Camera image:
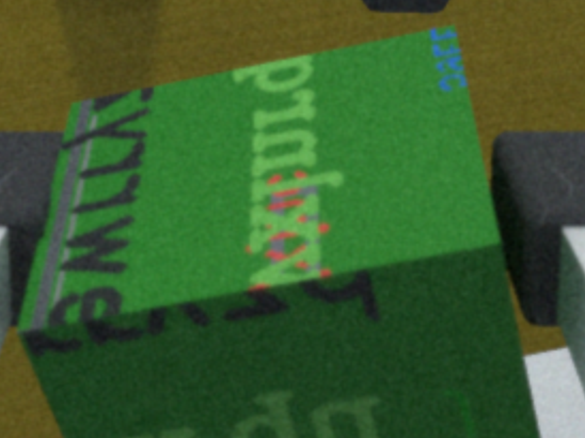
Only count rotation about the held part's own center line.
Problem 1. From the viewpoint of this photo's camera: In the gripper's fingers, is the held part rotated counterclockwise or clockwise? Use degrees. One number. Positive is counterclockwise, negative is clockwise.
14

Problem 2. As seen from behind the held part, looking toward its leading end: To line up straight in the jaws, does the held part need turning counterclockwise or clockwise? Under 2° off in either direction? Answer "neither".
Clockwise

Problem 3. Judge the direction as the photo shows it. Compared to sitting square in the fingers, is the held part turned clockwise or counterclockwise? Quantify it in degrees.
Counterclockwise, 14°
